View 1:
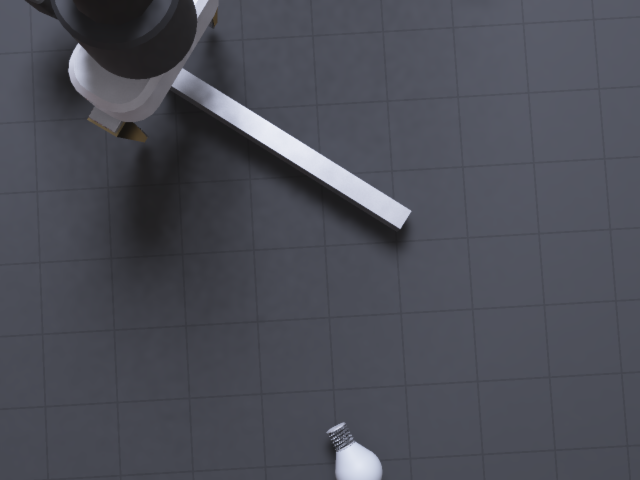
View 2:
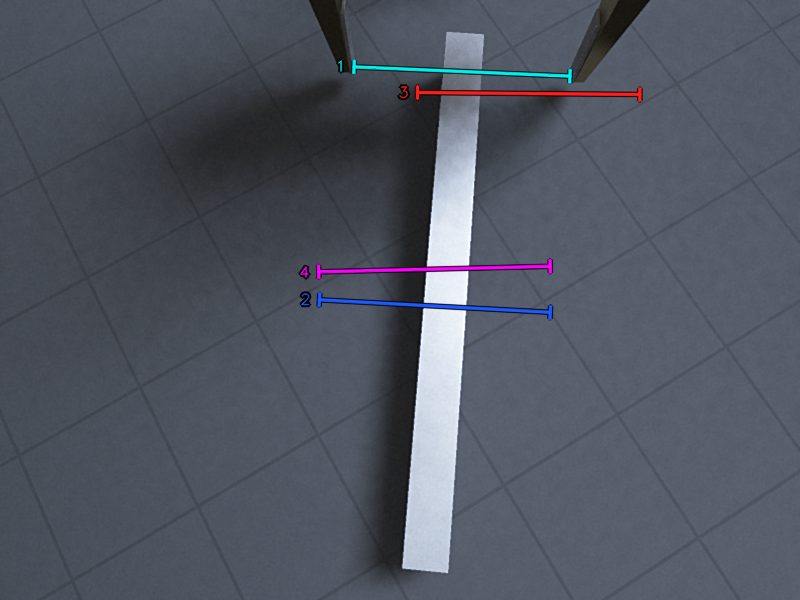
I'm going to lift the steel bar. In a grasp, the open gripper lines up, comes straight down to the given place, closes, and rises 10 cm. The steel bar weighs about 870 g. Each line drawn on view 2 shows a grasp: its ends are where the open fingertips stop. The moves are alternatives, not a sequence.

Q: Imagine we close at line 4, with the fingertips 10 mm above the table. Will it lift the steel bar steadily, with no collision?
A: Yes.

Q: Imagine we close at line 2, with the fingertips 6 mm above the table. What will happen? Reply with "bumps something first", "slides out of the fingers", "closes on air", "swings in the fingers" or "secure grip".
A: secure grip
